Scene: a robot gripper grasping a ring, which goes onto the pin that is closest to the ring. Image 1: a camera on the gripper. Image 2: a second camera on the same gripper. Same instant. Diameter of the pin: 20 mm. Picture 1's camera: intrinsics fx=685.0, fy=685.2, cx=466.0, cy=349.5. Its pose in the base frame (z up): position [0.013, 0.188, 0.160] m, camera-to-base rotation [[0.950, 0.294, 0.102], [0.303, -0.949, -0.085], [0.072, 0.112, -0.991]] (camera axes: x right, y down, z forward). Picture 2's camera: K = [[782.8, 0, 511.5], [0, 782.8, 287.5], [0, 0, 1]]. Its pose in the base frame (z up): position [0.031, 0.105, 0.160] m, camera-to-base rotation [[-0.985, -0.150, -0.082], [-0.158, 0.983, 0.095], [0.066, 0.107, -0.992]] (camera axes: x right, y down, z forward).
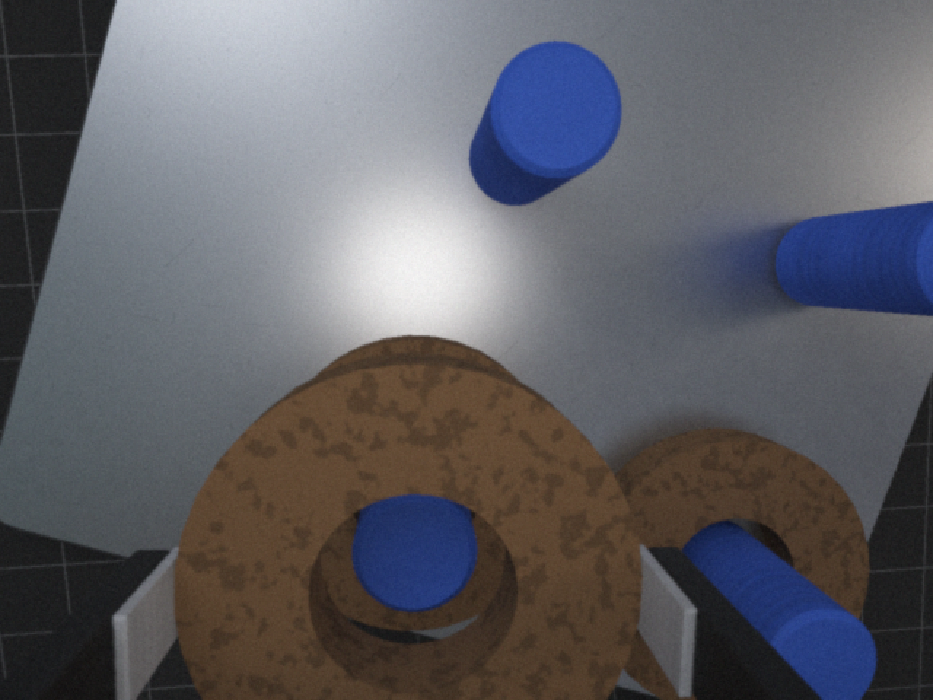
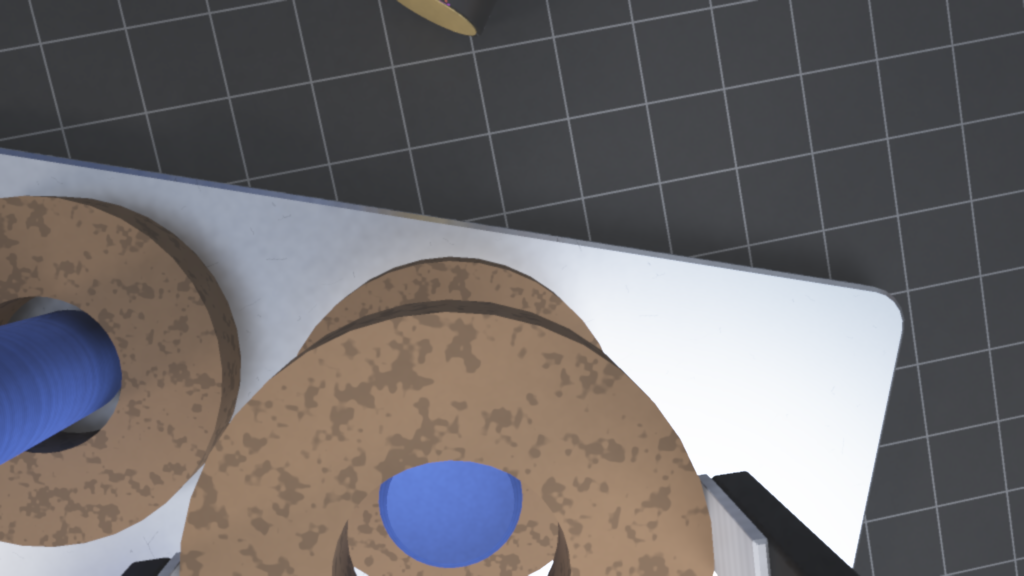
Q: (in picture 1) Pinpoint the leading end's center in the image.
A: (414, 556)
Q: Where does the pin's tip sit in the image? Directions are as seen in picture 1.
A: (414, 555)
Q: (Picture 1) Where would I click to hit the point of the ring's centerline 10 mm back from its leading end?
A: (414, 587)
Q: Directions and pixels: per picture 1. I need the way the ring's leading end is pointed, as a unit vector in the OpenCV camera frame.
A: [-0.08, -0.12, 0.99]
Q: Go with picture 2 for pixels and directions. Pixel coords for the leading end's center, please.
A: (453, 532)
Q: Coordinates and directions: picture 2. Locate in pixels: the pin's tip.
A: (450, 502)
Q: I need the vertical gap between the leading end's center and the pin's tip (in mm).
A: 5
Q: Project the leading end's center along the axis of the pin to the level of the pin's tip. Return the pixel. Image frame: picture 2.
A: (454, 516)
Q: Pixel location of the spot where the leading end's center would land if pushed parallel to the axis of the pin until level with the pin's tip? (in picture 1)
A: (414, 543)
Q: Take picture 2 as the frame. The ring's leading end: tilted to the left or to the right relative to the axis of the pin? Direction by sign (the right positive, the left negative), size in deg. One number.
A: +0.3
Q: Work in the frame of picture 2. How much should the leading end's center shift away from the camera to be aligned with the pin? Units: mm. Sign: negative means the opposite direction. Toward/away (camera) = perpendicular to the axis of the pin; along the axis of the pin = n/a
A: -2
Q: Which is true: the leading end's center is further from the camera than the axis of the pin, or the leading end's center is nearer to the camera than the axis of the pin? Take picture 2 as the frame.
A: further
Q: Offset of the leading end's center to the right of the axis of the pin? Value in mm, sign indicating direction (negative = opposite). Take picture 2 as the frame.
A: 0
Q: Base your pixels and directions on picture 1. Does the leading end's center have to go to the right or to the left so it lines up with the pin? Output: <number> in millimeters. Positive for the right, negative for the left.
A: 0
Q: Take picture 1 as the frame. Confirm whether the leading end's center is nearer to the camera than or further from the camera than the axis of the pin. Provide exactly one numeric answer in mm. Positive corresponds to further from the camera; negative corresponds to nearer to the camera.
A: -2
